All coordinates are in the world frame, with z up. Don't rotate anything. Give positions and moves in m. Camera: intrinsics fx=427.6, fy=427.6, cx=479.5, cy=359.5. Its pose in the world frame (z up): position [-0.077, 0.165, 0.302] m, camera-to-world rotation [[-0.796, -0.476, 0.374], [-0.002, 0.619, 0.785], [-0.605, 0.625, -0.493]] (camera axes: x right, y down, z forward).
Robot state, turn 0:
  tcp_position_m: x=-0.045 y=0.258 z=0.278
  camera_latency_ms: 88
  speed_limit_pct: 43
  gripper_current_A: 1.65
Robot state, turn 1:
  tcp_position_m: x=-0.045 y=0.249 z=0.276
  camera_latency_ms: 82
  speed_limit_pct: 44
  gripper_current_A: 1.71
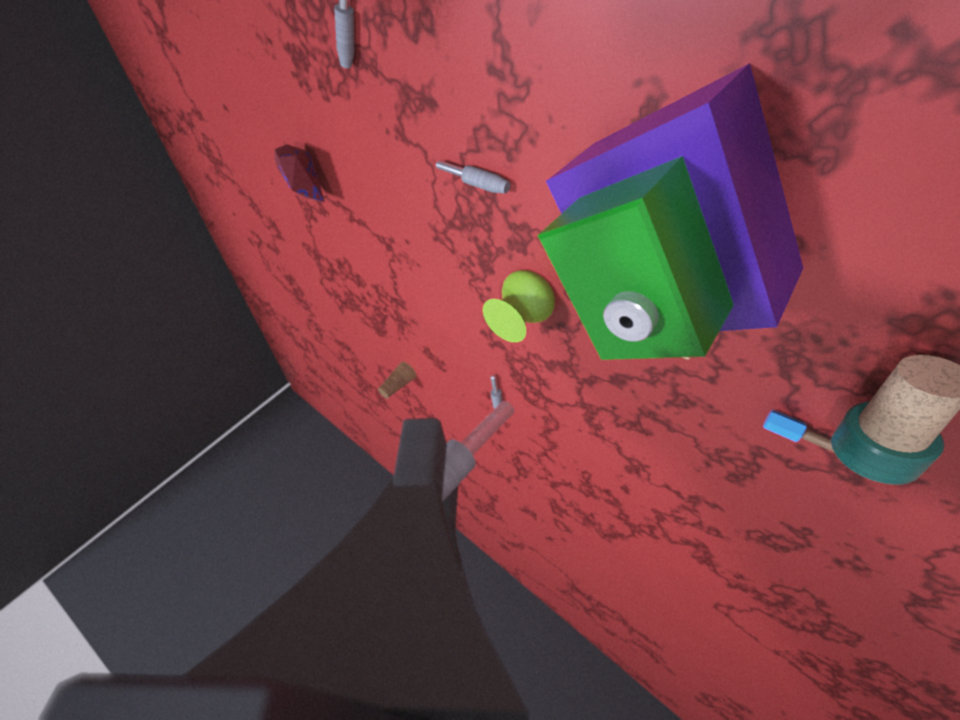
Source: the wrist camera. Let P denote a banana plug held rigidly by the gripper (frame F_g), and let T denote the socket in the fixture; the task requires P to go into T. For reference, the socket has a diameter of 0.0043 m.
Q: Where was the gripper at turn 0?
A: x=-0.045 y=0.258 z=0.278

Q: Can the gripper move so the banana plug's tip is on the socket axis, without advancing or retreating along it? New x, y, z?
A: x=-0.056 y=0.248 z=0.276
